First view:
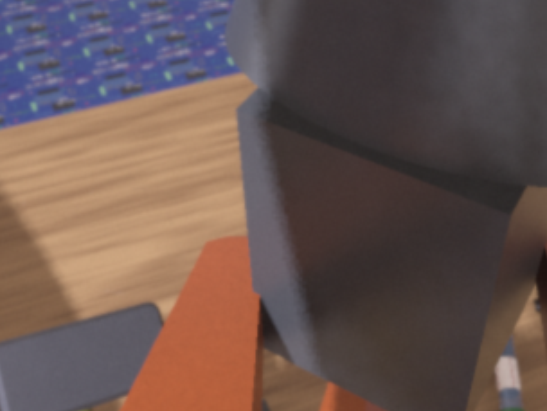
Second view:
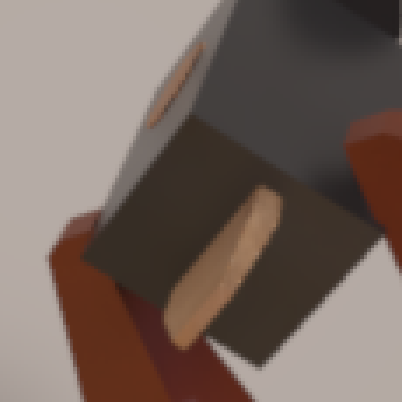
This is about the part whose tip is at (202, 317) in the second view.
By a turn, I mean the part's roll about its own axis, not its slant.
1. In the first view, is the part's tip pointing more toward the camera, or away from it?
Away
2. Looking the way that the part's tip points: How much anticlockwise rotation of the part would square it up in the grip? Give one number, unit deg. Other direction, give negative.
30
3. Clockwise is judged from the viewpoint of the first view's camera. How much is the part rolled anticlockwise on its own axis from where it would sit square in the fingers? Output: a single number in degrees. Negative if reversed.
-30
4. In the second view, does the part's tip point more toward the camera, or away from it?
Toward
